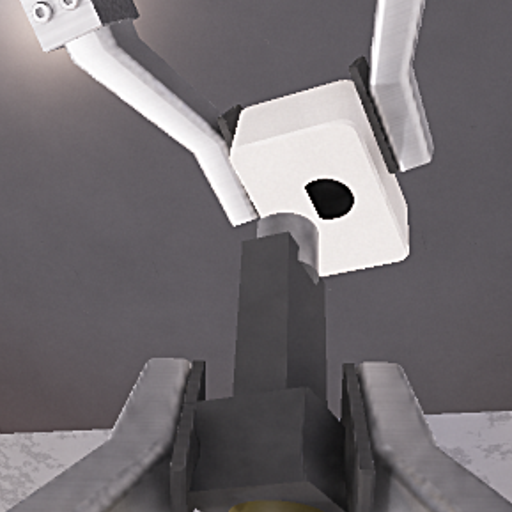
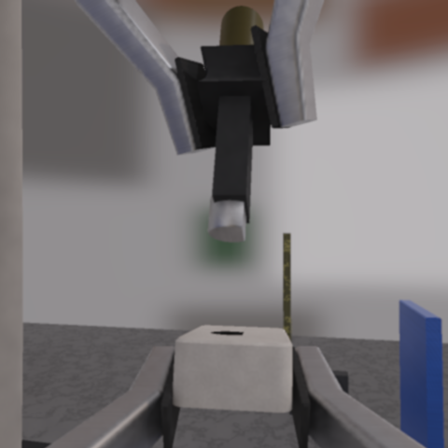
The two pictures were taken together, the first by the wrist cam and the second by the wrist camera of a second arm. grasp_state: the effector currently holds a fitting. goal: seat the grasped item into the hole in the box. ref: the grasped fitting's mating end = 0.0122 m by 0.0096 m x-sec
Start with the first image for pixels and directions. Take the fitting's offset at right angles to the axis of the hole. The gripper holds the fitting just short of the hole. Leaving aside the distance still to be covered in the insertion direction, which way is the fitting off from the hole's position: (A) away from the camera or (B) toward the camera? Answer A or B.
B
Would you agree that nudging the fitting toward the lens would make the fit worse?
Yes
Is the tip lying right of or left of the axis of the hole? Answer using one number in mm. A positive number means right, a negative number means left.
-7.6
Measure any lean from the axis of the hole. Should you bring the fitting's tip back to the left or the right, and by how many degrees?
The right, 5°
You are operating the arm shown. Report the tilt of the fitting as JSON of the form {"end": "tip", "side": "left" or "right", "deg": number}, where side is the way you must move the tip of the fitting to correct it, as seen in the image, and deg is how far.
{"end": "tip", "side": "right", "deg": 5}
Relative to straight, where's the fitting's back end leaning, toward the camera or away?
It's leaning away from the camera.
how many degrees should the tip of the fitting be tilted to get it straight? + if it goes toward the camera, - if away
-11°
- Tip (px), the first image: (285, 230)
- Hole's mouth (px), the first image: (326, 199)
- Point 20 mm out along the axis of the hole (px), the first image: (321, 263)
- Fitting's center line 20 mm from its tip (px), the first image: (283, 328)
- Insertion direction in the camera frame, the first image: [0.12, -0.63, 0.77]
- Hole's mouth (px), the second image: (231, 333)
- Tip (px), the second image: (230, 234)
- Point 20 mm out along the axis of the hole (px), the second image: (233, 265)
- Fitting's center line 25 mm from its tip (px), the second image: (235, 153)
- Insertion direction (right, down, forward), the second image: [-0.03, 0.99, -0.14]
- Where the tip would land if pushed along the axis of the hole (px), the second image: (227, 340)
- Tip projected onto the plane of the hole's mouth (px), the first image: (297, 143)
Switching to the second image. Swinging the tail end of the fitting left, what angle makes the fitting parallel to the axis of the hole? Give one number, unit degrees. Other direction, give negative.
1
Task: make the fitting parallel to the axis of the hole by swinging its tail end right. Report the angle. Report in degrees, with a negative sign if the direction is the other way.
-1
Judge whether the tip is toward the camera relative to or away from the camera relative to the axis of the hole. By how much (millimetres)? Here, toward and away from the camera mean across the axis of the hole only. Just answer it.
16.8 mm toward
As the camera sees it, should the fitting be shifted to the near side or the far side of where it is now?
the far side
